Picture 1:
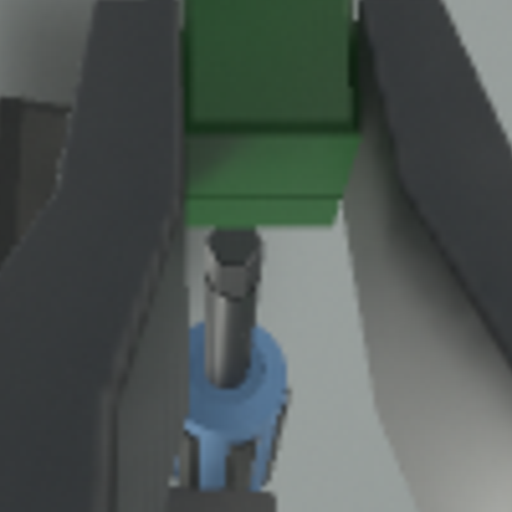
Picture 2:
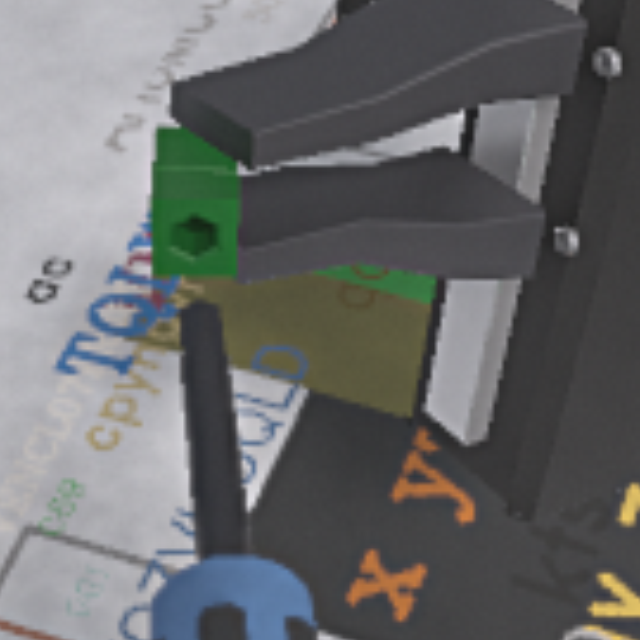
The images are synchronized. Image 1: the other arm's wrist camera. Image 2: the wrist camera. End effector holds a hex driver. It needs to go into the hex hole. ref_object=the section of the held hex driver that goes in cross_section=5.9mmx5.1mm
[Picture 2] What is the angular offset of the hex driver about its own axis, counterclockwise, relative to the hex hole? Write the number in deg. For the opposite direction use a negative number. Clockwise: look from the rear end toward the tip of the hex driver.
5
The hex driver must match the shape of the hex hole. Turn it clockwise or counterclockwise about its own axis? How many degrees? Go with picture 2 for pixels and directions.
clockwise, 5°
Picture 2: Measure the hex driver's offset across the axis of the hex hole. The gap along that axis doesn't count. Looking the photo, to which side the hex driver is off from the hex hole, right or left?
Right
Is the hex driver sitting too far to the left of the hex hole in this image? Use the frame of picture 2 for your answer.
No
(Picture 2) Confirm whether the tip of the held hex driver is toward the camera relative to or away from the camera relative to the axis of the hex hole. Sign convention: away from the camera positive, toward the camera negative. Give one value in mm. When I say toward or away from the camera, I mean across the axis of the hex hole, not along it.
-1
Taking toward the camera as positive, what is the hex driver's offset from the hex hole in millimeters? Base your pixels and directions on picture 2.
1 mm
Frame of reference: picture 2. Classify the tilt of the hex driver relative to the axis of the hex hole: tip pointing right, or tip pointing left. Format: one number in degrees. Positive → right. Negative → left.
-4
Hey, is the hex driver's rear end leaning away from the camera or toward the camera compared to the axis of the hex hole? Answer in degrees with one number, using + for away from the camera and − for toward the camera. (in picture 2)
0
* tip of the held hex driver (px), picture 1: [235, 241]
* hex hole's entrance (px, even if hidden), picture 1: [257, 162]
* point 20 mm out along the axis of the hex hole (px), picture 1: [249, 227]
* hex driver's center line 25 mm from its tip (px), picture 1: [230, 313]
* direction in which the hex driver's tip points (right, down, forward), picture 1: [0.00, -0.39, -0.92]
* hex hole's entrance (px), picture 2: [194, 238]
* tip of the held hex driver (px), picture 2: [199, 316]
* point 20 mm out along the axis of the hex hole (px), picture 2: [192, 317]
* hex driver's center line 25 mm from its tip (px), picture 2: [212, 439]
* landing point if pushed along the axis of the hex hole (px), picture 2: [200, 230]
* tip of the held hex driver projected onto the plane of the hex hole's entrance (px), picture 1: [241, 172]
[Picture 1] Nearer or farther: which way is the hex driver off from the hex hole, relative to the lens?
Nearer
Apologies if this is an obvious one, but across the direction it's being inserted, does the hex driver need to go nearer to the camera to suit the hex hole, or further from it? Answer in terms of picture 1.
further
